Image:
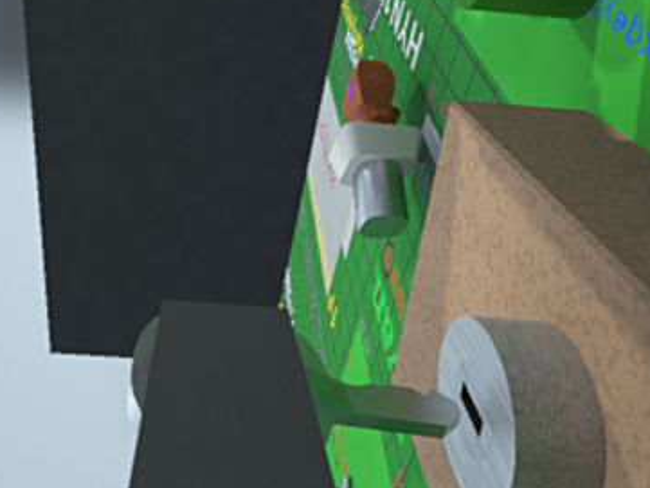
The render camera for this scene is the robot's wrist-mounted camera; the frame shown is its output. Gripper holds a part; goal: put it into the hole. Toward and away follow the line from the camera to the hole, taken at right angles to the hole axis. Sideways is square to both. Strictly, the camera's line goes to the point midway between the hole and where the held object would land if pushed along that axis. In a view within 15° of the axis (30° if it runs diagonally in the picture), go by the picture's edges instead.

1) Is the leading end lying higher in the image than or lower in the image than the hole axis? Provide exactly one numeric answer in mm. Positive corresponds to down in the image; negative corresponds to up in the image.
0.9

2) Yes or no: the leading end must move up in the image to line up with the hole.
yes

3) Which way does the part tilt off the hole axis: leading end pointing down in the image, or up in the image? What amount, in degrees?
down, 4°

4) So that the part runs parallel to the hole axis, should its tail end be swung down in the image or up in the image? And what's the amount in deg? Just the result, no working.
down, 4°

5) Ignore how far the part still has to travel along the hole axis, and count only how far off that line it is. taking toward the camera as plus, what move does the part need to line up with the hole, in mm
-1.3 mm

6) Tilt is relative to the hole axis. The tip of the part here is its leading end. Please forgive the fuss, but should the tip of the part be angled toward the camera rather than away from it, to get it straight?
Yes

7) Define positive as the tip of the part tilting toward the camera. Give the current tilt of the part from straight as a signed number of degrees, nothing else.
-4
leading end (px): [456, 414]
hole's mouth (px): [471, 408]
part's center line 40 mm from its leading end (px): [180, 376]
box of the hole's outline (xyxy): [459, 379, 484, 439]
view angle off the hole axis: 67°
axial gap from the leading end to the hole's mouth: 2.8 mm
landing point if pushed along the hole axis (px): [476, 415]
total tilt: 6°
